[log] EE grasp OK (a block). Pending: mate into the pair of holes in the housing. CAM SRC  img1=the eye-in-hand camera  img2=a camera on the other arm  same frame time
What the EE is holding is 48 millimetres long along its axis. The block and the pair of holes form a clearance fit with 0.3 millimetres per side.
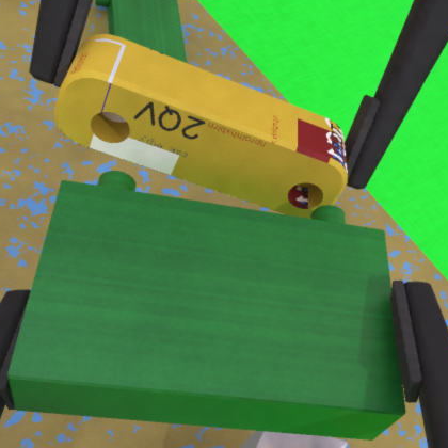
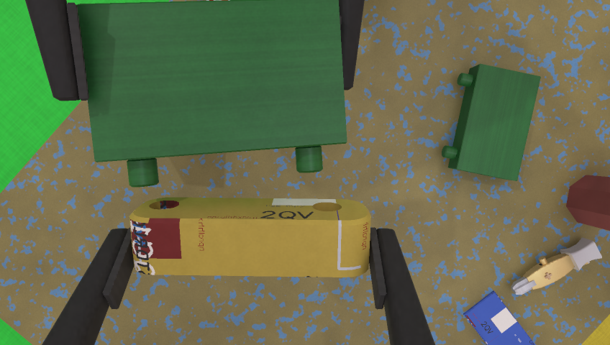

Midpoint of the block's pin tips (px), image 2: (229, 178)
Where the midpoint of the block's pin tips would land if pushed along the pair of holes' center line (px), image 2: (230, 203)
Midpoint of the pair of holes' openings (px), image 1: (212, 163)
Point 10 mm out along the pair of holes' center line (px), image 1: (207, 193)
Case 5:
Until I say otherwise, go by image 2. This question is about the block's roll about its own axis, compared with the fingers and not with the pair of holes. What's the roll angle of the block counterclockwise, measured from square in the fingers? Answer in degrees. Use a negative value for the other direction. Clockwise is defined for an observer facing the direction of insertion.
-16
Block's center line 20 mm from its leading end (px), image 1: (220, 275)
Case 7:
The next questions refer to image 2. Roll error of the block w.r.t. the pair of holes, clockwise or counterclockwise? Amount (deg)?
10° counterclockwise
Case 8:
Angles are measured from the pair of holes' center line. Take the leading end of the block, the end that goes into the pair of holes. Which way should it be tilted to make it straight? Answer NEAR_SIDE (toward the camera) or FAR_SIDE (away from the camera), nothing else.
FAR_SIDE
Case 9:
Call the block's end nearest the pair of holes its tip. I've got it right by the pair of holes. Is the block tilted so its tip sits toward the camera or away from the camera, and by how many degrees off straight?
Tip toward the camera, 9°
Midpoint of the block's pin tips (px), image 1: (226, 197)
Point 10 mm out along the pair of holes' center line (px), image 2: (244, 172)
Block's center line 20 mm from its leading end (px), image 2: (223, 109)
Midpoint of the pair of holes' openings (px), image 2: (245, 205)
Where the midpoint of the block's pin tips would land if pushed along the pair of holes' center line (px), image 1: (229, 174)
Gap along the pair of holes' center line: 8 mm
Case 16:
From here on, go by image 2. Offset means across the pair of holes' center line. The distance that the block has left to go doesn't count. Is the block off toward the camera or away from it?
away
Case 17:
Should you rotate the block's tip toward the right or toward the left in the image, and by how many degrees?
Toward the left, 3°
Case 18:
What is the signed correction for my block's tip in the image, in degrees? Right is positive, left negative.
-3°
